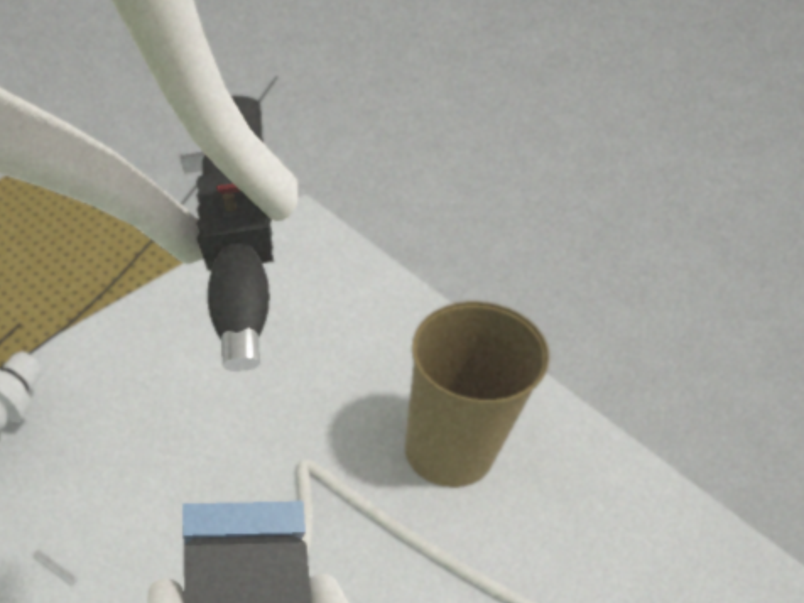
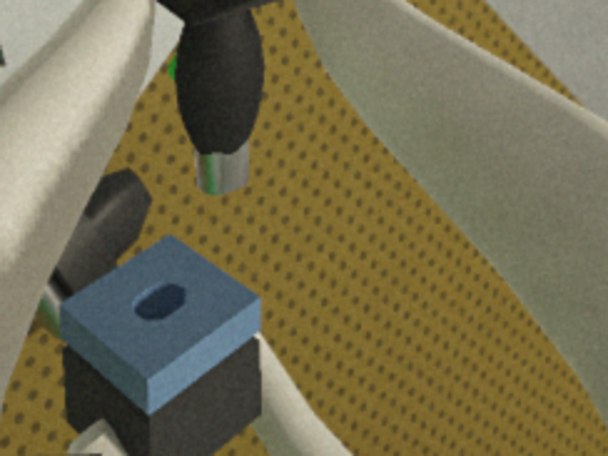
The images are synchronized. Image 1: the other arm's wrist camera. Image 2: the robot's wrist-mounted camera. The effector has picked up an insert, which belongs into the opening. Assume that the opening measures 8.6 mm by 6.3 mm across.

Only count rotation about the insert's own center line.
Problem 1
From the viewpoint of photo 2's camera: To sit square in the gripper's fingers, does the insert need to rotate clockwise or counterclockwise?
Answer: Clockwise
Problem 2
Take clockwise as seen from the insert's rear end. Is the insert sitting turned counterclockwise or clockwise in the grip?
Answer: Counterclockwise
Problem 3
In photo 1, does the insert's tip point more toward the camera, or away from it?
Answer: Toward
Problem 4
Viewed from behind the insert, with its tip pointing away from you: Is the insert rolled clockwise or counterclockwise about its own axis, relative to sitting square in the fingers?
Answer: Counterclockwise
